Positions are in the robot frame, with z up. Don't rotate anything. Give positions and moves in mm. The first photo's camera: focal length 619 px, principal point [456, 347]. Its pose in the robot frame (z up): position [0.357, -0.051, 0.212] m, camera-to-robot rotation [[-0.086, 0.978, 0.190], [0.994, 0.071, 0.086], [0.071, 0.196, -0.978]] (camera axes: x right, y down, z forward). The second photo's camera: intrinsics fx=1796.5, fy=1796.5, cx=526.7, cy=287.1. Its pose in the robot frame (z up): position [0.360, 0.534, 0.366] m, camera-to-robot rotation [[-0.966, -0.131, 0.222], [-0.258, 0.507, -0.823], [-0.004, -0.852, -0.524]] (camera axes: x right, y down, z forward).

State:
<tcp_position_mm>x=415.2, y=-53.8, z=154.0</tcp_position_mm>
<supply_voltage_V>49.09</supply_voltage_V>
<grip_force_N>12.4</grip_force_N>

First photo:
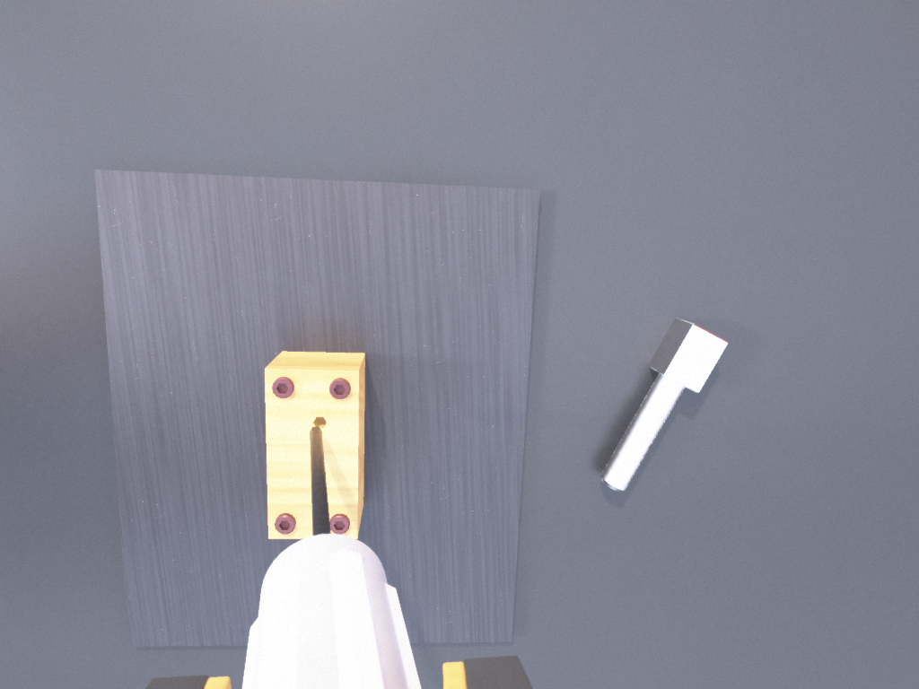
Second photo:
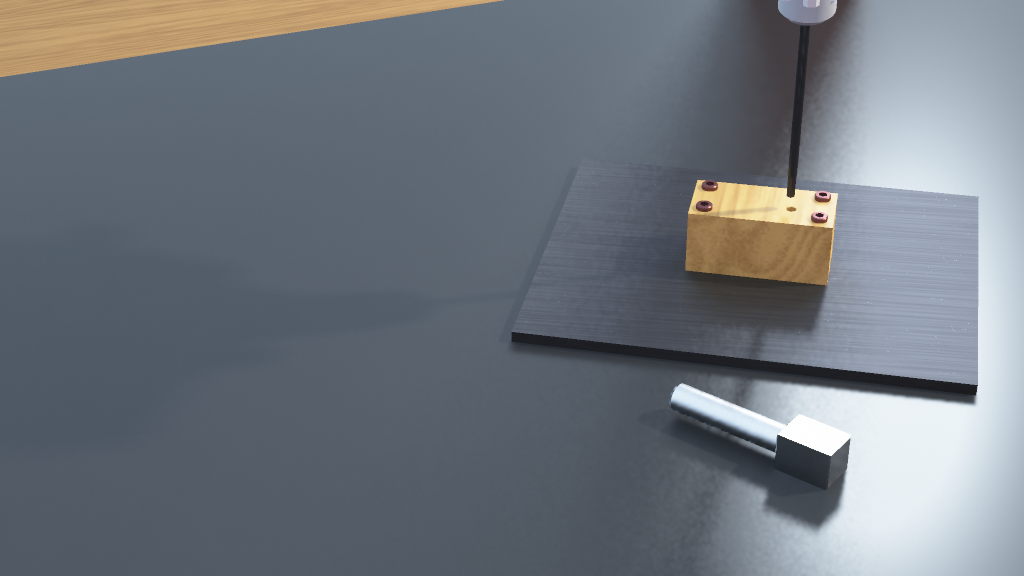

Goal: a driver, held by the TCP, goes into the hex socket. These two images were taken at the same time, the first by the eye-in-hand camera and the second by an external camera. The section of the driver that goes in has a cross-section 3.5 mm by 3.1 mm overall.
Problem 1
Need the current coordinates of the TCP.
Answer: x=415.2, y=-53.8, z=154.0
